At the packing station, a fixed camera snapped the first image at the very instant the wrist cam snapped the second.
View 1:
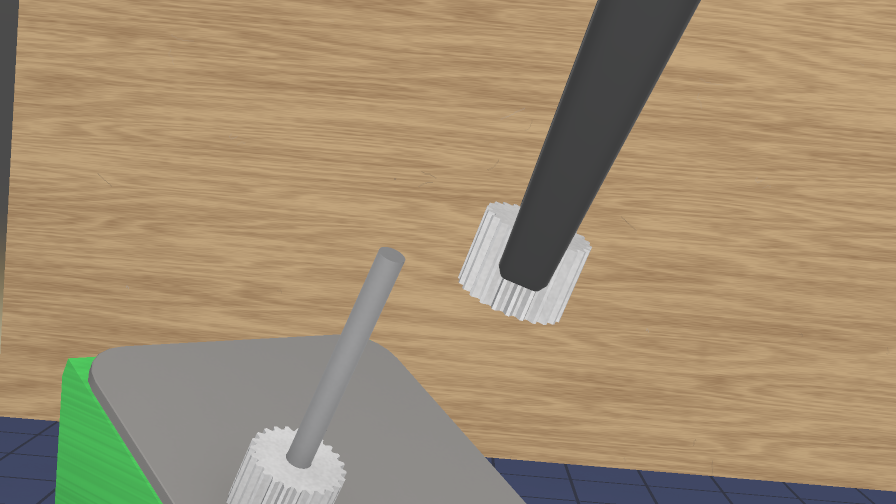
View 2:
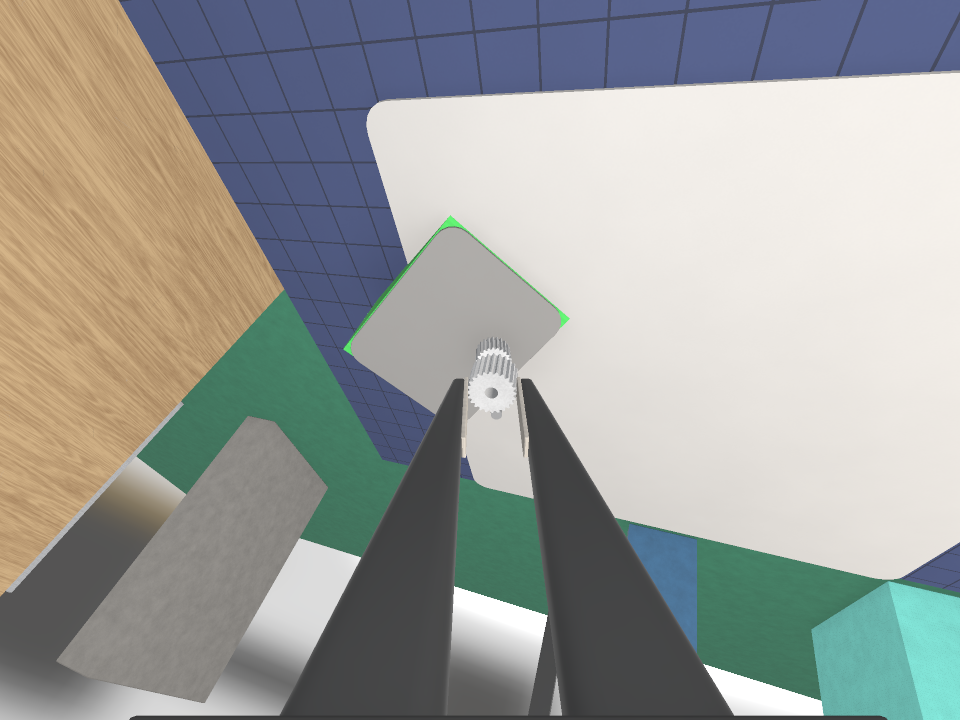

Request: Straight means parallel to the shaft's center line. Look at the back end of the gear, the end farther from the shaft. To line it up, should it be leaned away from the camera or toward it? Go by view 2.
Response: Toward it
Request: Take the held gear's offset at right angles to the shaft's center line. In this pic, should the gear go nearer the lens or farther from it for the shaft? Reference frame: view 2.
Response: Farther
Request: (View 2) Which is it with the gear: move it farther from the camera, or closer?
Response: Move it farther from the camera, 22.4 mm.
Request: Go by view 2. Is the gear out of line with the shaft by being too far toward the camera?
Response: Yes
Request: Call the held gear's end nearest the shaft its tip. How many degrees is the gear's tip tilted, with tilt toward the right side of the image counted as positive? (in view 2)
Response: 7°
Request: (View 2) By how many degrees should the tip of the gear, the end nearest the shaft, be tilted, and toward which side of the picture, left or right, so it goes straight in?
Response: 7° to the left
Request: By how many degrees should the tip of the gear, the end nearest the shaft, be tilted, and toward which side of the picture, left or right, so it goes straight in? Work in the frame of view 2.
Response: 7° to the left
